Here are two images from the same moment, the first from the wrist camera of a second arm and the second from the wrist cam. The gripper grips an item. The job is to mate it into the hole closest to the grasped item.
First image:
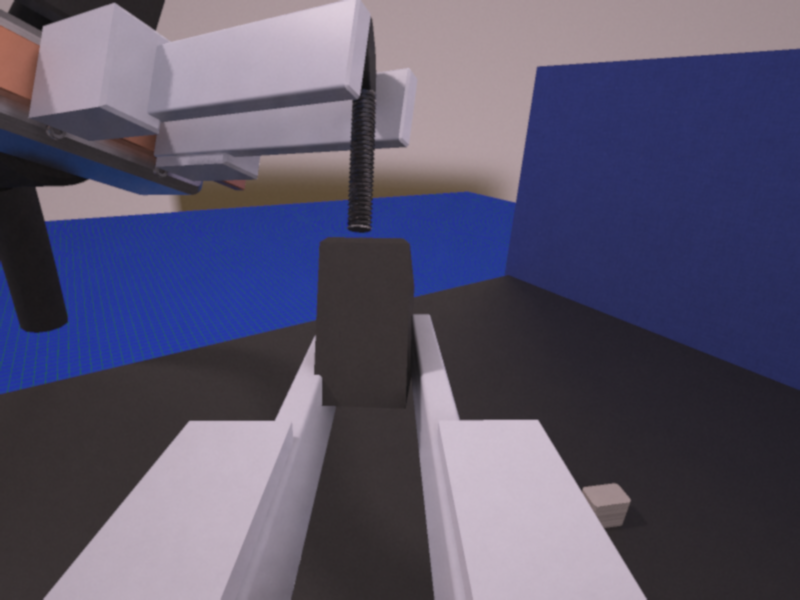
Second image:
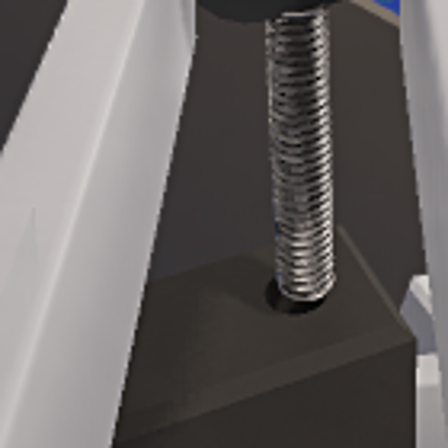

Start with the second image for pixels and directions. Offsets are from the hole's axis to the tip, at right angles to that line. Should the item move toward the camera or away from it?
away
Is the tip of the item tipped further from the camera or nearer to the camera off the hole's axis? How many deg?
0°
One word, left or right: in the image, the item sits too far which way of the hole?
right
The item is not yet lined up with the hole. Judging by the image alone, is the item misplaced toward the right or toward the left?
Toward the right
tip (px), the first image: (359, 230)
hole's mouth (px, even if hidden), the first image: (370, 245)
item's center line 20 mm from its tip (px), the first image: (362, 147)
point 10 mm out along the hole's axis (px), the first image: (372, 203)
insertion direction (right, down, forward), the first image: [-0.03, 1.00, -0.07]
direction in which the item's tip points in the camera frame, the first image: [-0.03, 1.00, -0.08]
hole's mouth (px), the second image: (295, 292)
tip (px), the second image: (305, 282)
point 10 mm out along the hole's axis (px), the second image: (293, 214)
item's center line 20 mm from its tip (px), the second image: (300, 118)
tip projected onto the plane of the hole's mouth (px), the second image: (306, 309)
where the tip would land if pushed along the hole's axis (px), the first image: (358, 244)
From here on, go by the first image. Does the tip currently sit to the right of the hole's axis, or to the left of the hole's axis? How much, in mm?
2.8 mm left
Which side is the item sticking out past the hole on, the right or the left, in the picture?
left
